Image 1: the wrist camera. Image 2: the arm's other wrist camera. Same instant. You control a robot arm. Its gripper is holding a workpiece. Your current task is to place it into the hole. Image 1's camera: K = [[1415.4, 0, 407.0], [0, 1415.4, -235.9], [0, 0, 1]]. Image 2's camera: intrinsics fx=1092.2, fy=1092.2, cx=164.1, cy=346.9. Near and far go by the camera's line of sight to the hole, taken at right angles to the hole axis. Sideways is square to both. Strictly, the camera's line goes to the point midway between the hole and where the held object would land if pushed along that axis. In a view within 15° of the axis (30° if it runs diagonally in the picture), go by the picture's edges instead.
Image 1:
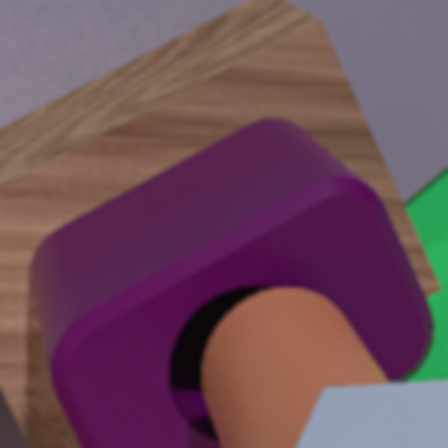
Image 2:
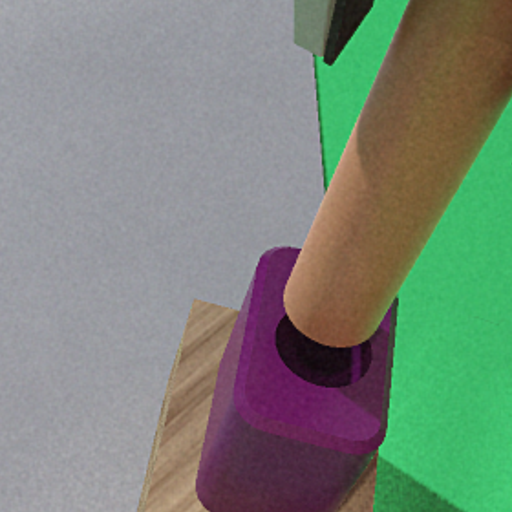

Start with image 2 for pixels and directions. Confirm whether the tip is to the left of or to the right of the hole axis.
left
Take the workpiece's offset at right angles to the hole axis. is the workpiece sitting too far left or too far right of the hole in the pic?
too far left
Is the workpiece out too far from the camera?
Yes
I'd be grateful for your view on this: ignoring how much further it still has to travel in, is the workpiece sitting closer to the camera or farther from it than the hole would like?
farther
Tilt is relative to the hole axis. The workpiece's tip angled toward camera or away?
away
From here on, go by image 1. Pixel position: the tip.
(280, 367)
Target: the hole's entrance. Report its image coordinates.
(245, 363)
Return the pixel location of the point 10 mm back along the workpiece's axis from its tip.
(296, 399)
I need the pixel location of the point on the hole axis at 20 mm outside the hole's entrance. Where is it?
(281, 425)
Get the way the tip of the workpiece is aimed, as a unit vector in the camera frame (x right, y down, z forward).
[-0.29, 0.01, 0.96]
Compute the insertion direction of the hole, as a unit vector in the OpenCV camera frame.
[-0.33, 0.03, 0.94]
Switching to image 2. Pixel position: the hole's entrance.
(323, 345)
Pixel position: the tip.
(332, 304)
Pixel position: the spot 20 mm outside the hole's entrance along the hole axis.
(353, 286)
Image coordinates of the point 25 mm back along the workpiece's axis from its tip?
(370, 228)
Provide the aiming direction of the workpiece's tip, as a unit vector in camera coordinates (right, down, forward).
[-0.15, 0.53, 0.83]
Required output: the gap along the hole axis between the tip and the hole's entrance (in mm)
9.1 mm
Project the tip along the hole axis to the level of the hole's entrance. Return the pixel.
(319, 330)
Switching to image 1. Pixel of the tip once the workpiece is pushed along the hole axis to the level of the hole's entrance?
(264, 341)
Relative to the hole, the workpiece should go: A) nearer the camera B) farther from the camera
B
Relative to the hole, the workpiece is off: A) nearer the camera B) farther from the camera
A
